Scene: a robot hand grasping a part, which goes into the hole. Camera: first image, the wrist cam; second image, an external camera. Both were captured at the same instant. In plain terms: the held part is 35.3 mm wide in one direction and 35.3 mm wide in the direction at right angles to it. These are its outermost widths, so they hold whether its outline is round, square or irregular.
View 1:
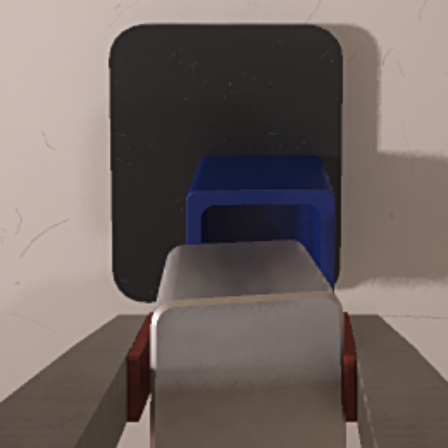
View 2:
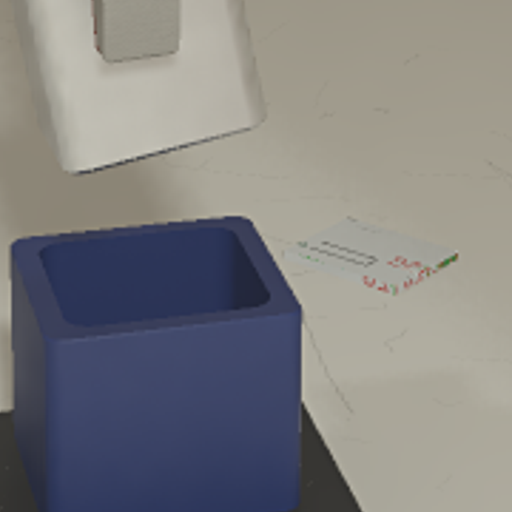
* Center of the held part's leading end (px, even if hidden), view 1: (237,314)
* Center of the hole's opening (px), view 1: (260,262)
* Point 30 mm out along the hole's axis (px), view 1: (260,316)
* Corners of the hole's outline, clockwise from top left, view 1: (200,205), (321,203), (320,319), (201,321)
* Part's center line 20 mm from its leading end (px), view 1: (242,346)
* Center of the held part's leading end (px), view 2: (151,124)
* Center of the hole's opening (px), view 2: (153,274)
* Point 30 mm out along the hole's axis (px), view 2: (152,117)
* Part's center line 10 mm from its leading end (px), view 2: (140,70)
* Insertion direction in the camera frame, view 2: [-0.05, 0.96, 0.28]
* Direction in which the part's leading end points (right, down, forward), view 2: [0.15, 0.96, 0.25]
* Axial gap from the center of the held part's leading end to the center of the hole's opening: 30.9 mm
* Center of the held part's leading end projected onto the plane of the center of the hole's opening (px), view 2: (152,288)
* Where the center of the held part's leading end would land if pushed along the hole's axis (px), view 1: (242,259)

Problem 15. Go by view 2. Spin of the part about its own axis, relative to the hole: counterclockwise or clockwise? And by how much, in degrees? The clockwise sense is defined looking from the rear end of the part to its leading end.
0 degrees

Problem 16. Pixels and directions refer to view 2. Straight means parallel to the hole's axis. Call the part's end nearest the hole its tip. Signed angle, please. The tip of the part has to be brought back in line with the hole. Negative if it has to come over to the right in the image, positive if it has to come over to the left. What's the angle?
11°

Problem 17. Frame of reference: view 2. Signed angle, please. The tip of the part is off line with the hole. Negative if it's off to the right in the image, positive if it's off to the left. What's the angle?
-11°

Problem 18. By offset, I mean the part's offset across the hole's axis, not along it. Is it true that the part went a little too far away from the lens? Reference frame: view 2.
No

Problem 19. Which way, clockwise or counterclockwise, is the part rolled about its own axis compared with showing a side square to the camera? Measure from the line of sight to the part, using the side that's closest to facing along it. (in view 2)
Counterclockwise

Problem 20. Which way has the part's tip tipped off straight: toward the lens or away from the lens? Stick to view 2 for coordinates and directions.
Toward the lens, by 3°.

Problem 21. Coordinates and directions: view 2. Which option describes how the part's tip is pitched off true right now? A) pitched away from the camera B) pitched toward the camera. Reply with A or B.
B

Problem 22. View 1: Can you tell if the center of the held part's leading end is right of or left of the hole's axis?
Left
